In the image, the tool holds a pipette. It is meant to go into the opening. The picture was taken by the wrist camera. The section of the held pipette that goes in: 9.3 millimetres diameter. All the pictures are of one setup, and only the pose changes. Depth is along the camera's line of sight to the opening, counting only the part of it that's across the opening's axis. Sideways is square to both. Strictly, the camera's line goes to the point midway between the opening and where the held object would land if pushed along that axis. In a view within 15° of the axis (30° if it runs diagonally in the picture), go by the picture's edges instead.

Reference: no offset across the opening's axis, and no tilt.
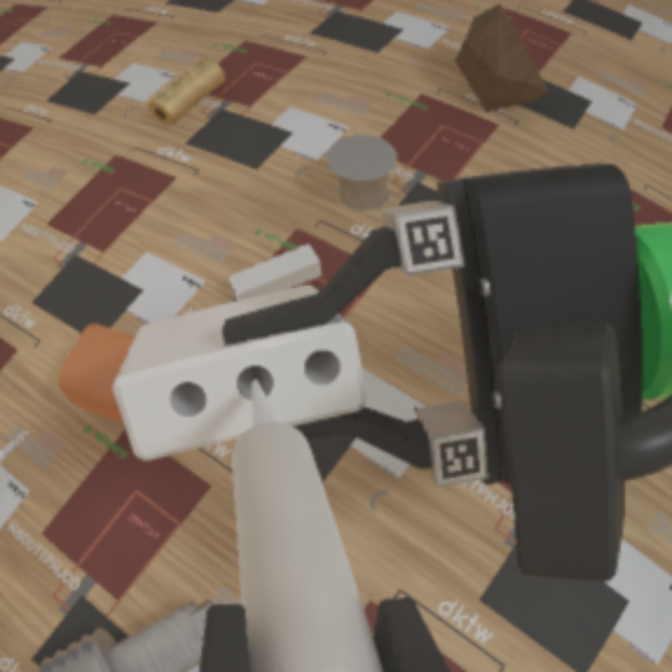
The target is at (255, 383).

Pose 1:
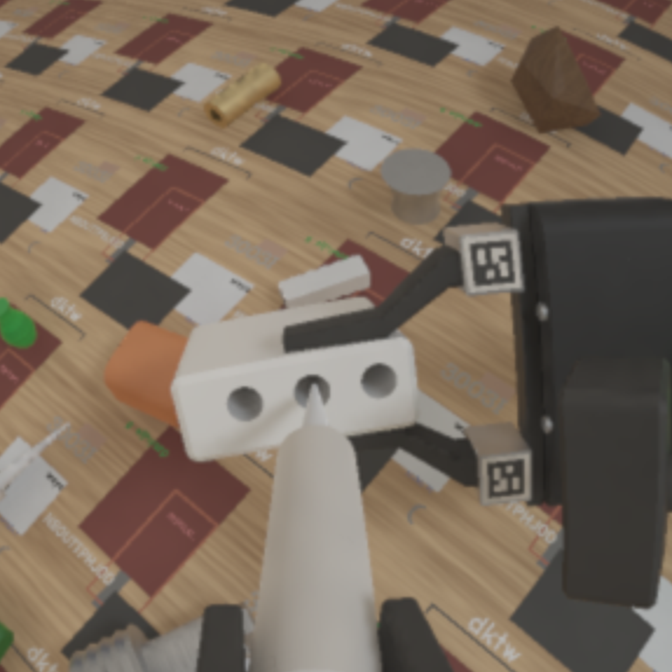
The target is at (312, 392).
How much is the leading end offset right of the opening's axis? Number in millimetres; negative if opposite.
1.0
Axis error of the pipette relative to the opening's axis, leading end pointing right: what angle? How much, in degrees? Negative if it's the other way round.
4
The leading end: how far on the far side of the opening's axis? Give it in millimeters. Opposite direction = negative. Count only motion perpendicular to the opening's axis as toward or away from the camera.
-1.6

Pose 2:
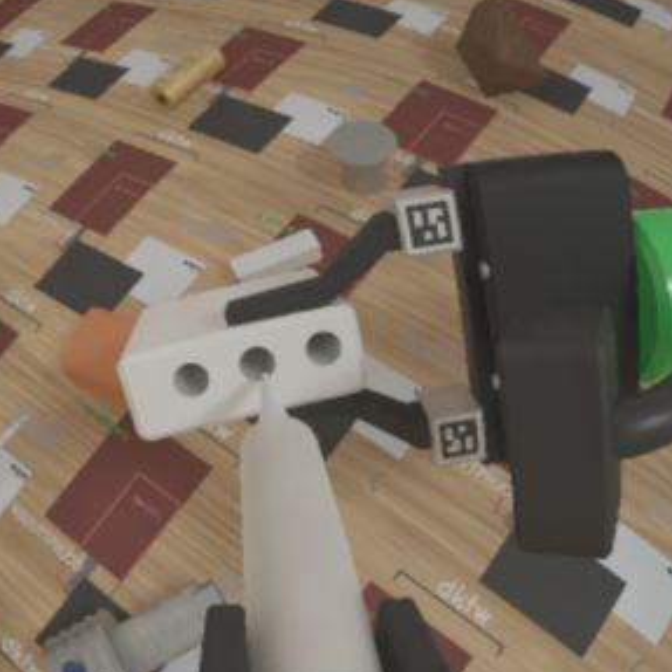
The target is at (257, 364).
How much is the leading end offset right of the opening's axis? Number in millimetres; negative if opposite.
1.4
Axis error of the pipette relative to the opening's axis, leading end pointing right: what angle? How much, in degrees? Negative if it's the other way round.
1
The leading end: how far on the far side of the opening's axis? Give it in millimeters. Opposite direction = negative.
2.4

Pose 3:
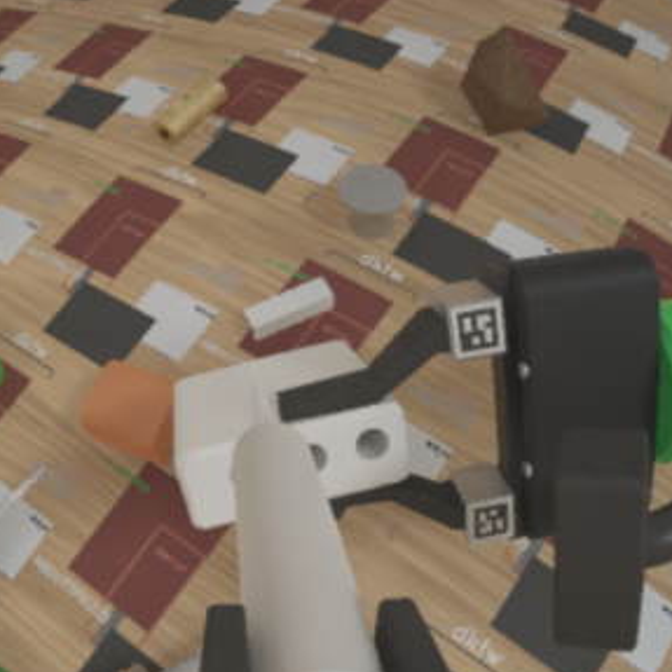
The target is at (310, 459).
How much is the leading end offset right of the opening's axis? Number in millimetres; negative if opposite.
-6.7
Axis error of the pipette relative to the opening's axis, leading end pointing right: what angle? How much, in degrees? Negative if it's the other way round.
2
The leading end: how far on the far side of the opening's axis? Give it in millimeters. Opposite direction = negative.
-28.8

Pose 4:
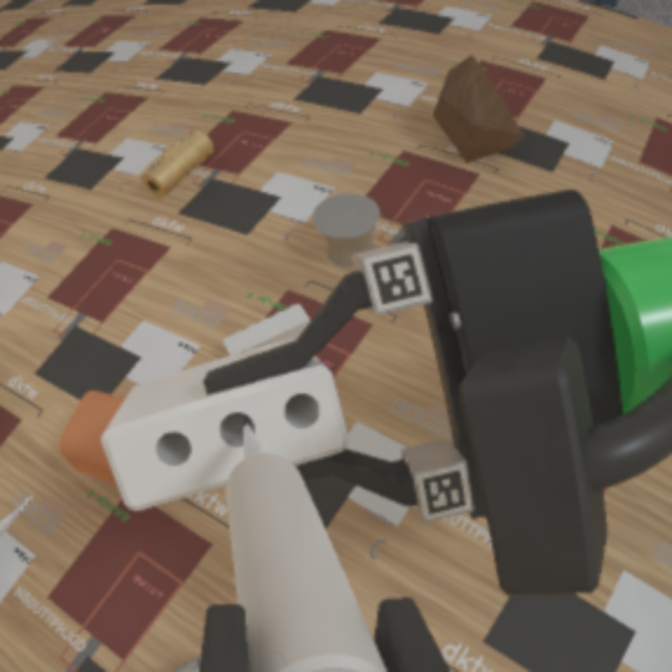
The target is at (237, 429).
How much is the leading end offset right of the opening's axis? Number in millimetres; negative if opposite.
2.6
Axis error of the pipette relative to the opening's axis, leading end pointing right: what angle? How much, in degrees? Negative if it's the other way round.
-2
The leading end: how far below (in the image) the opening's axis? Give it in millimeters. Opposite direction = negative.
-0.9

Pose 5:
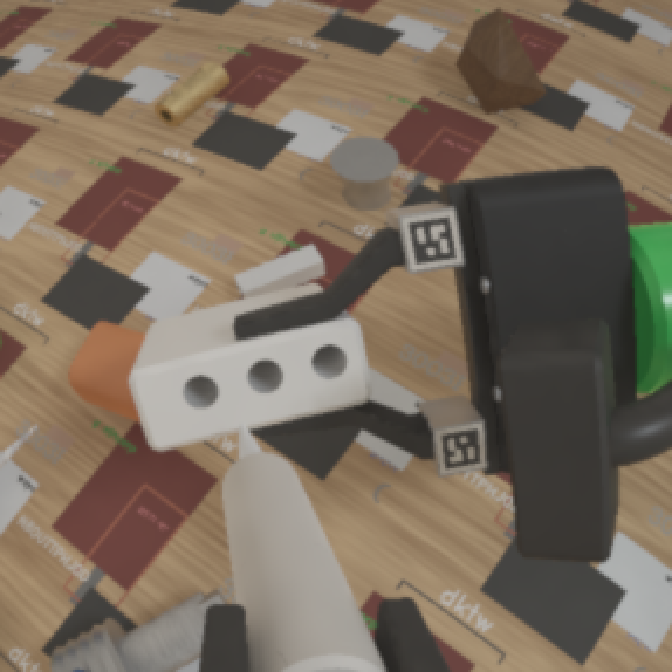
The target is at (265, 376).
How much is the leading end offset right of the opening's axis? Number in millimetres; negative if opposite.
-9.4
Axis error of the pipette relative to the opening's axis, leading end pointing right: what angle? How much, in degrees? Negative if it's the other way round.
-3
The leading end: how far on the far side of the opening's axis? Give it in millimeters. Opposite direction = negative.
10.7

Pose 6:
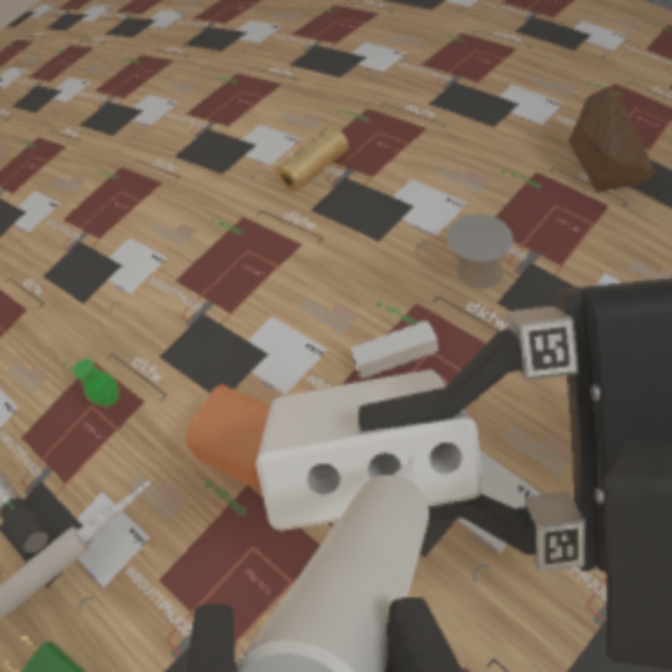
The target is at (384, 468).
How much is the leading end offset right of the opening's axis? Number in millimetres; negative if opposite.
9.3
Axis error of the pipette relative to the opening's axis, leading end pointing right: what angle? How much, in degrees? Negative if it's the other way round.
10
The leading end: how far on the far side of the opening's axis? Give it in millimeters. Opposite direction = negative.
-5.7

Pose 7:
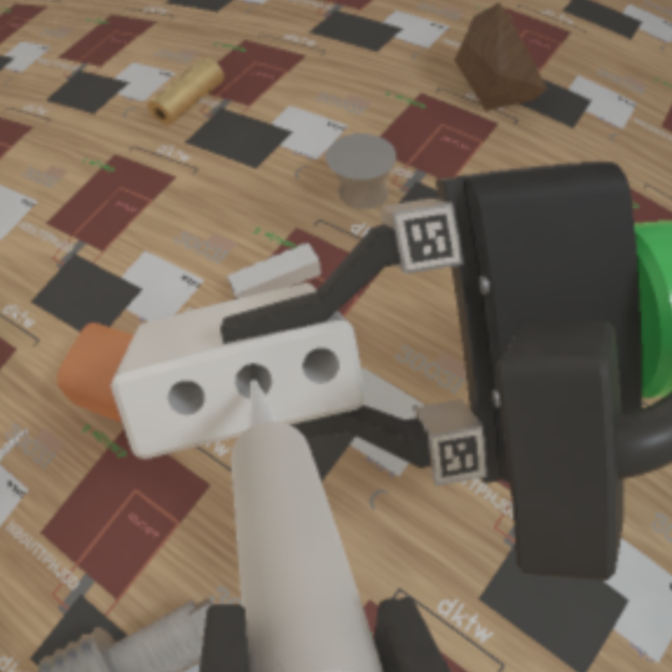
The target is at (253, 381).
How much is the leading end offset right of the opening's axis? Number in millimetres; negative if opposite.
0.1
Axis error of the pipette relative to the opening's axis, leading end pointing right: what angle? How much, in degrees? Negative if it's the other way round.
0
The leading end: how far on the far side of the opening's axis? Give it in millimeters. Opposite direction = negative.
0.5
